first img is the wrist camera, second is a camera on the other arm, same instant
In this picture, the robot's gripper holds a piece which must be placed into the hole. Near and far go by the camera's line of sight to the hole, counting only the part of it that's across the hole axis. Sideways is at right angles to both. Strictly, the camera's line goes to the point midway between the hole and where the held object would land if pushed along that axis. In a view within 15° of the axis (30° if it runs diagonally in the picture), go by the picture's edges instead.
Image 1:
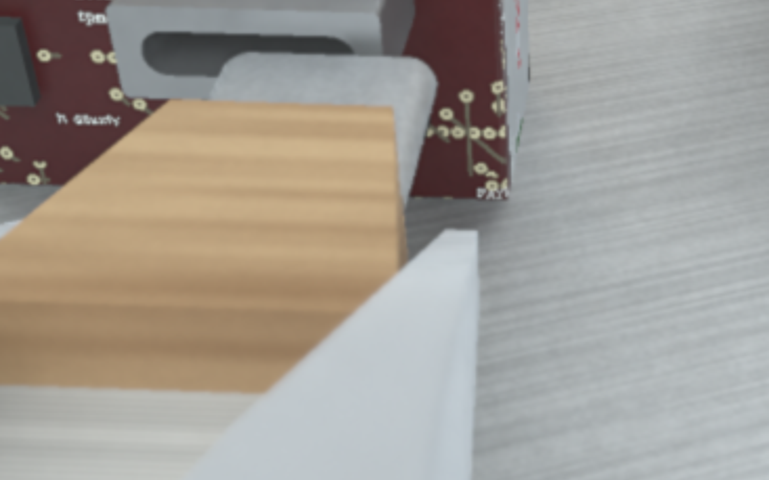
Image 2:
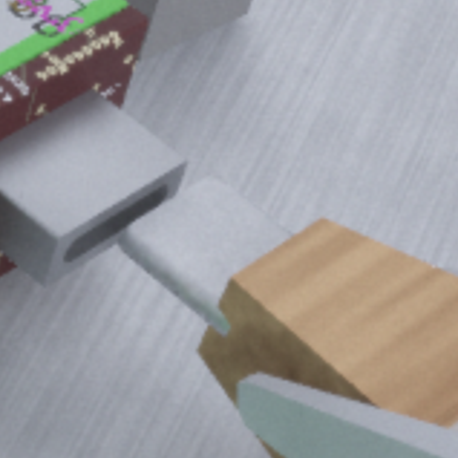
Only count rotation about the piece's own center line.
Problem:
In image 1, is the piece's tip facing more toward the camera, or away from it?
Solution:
away

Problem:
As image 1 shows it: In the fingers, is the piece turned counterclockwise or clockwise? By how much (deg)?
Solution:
0 degrees
